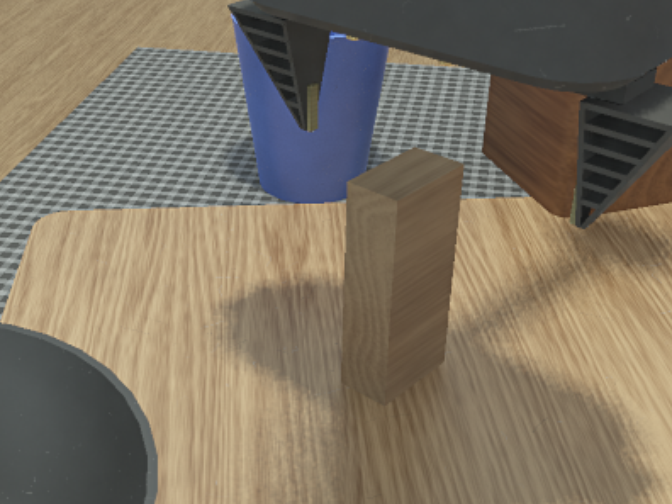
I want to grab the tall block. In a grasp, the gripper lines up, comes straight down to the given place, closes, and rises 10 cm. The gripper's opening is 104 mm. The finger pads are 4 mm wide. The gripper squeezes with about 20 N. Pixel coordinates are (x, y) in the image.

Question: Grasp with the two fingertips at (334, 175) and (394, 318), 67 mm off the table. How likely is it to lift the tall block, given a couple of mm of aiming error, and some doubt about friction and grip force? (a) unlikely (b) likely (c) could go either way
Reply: a
